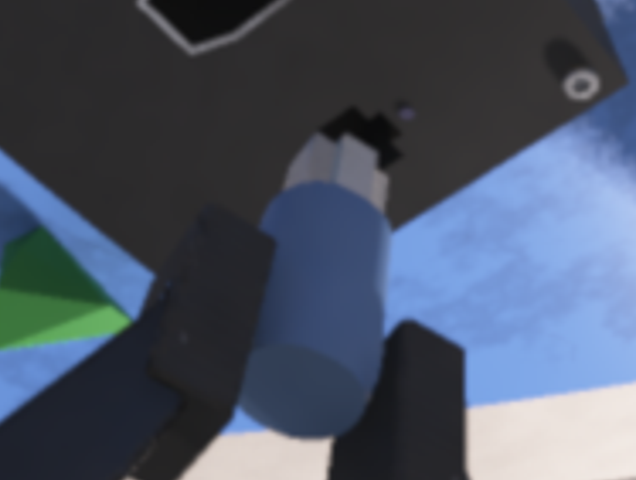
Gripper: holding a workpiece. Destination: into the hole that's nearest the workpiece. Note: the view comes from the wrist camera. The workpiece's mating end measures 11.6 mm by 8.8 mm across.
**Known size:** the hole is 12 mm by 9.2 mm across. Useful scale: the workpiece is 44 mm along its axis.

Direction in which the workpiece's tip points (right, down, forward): [0.03, -0.45, 0.89]
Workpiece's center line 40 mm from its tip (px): (302, 366)
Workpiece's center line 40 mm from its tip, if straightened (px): (344, 401)
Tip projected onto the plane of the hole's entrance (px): (338, 125)
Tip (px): (339, 170)

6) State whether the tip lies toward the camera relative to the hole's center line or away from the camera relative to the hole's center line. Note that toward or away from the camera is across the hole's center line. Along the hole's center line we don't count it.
Toward
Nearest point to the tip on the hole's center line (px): (363, 189)

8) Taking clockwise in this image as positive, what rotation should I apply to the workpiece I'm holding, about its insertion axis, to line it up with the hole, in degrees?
+17°

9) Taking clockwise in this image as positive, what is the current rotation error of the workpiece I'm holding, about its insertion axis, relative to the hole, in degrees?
-17°
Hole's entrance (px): (360, 143)

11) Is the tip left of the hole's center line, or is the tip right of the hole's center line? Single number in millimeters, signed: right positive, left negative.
-3

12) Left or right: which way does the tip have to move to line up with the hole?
Right

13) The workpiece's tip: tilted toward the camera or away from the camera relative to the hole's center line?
Away
